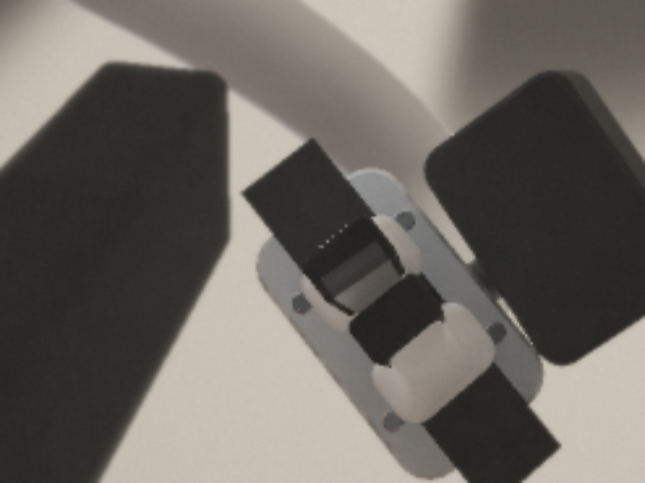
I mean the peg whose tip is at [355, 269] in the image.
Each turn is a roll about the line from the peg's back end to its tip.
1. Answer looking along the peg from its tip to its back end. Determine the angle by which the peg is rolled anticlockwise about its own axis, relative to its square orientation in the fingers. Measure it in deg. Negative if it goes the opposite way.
-4
